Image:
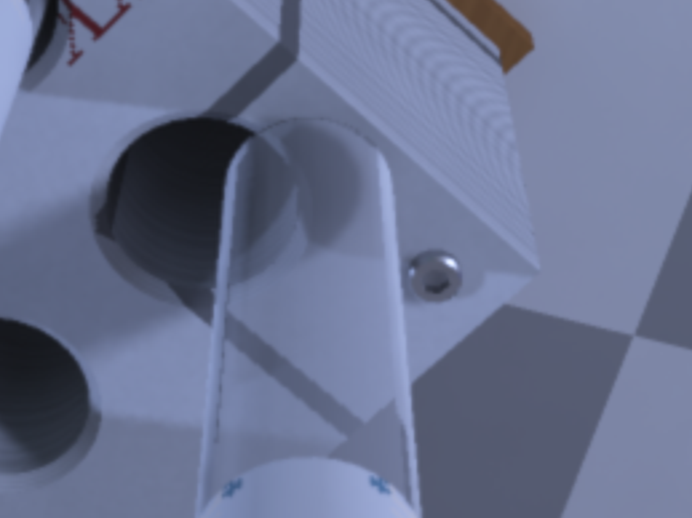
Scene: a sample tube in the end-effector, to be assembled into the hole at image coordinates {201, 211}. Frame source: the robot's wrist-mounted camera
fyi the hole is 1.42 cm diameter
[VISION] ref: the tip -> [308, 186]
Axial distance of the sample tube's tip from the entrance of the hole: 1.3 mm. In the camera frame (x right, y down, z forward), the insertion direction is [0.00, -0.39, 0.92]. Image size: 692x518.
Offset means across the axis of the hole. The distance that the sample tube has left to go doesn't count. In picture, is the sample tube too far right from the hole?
Yes
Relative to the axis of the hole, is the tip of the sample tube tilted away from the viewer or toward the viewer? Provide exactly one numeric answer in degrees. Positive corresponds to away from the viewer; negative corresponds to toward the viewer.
1
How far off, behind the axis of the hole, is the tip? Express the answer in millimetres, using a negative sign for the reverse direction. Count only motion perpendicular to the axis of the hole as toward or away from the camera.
-3.5
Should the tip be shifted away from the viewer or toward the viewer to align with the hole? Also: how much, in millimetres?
3.5 mm away
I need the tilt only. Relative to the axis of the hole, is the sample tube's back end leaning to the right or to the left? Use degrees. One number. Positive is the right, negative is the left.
1
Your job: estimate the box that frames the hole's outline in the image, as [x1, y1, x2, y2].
[103, 124, 298, 295]
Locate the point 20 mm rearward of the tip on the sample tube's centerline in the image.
[308, 335]
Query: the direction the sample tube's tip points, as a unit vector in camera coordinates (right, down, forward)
[-0.01, -0.38, 0.93]
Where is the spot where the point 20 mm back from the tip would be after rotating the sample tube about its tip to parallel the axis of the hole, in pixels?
[304, 338]
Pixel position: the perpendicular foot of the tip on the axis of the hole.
[200, 220]
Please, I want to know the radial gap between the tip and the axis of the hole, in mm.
8.3
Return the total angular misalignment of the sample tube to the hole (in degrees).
1
